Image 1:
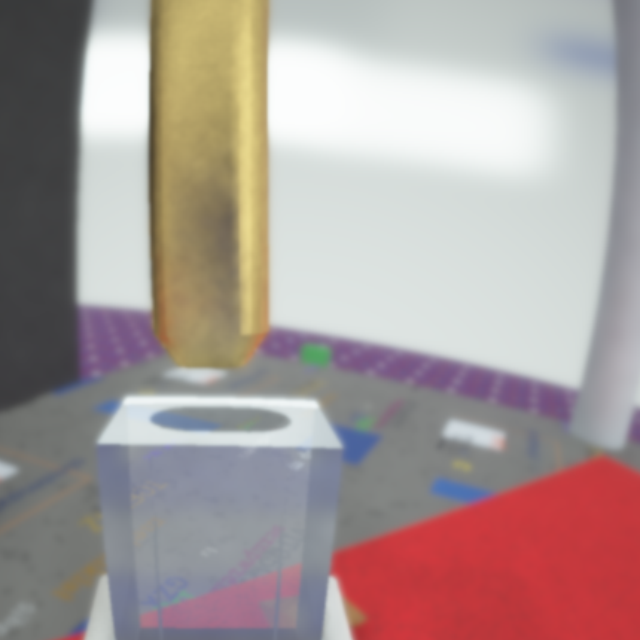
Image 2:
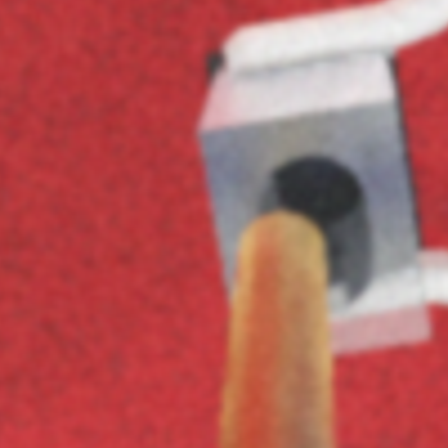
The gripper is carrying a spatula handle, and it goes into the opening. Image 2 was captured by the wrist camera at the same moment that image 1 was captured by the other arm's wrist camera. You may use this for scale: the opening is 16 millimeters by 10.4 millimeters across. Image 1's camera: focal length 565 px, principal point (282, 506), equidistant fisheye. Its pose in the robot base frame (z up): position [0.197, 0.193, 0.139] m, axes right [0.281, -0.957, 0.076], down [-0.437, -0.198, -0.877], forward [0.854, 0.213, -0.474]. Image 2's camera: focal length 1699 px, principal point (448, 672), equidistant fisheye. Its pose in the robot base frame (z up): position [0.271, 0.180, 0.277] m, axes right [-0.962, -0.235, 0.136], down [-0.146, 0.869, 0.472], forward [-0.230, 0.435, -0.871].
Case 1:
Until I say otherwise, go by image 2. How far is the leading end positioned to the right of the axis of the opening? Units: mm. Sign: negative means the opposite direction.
-3
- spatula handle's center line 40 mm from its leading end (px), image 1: (208, 29)
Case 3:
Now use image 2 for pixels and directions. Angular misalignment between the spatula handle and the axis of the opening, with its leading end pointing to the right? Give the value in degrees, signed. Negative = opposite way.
-1
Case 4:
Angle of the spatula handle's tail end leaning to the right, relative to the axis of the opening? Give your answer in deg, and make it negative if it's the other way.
+1
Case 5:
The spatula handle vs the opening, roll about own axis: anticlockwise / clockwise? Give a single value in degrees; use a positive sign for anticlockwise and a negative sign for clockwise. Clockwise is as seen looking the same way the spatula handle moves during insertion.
-11
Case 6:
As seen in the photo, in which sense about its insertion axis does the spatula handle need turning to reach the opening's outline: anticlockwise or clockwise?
anticlockwise
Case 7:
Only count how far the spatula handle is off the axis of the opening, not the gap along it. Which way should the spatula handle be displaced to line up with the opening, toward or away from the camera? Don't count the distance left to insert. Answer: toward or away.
toward
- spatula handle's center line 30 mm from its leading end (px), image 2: (278, 397)
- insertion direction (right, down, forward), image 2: [-0.07, -0.49, 0.87]
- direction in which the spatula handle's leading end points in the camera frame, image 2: [-0.08, -0.54, 0.84]
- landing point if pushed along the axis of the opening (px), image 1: (210, 409)
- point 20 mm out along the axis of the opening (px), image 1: (227, 237)
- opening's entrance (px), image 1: (220, 418)
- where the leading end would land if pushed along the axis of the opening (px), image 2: (282, 253)
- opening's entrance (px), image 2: (316, 236)
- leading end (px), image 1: (211, 364)
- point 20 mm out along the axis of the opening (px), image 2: (317, 296)
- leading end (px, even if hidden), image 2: (281, 268)
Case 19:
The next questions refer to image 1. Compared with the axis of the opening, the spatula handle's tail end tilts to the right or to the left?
left
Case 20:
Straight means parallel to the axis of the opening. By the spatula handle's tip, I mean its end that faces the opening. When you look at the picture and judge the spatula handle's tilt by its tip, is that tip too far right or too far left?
The tip is too far right.
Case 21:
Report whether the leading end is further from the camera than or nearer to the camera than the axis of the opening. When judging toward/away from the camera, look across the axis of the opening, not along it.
further
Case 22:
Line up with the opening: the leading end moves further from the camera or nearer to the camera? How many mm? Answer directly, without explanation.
nearer, 4 mm
